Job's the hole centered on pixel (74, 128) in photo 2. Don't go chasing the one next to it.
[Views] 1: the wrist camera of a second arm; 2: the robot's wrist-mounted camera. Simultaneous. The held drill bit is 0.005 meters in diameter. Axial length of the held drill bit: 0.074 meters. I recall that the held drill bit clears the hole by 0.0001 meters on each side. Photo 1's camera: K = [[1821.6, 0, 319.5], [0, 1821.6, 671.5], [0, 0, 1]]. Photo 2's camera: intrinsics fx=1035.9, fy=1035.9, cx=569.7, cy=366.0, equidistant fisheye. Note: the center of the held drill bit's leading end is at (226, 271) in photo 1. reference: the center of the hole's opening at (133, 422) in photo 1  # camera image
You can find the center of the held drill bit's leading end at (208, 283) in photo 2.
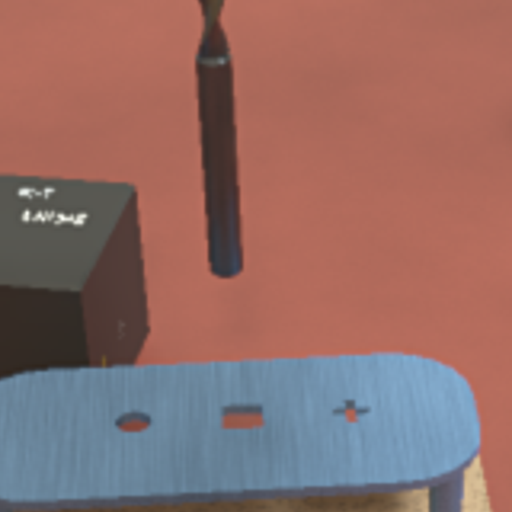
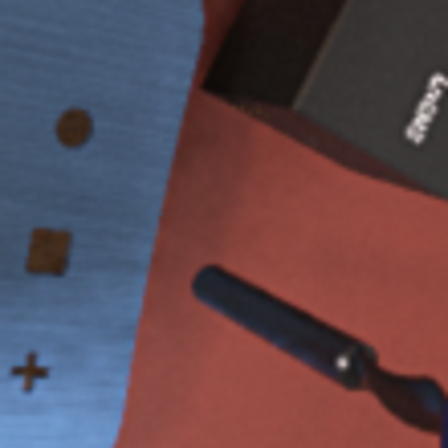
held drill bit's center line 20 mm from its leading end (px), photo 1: (218, 144)
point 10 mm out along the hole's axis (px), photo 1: (127, 363)
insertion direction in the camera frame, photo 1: [0.02, 0.73, 0.68]
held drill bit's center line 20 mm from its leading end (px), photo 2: (291, 330)
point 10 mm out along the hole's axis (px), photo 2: (102, 138)
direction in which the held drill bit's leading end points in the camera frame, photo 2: [-0.71, -0.31, 0.63]
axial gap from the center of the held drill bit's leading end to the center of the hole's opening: 14.7 mm
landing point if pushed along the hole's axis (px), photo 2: (159, 255)
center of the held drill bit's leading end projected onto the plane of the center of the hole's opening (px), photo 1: (231, 356)
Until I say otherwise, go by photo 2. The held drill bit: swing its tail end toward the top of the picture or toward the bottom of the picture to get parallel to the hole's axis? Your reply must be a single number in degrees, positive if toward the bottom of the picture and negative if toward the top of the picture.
0.0
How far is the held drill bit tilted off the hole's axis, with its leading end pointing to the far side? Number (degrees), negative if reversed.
0.0
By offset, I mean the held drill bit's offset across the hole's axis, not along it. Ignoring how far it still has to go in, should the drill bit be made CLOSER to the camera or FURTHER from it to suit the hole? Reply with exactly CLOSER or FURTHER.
CLOSER
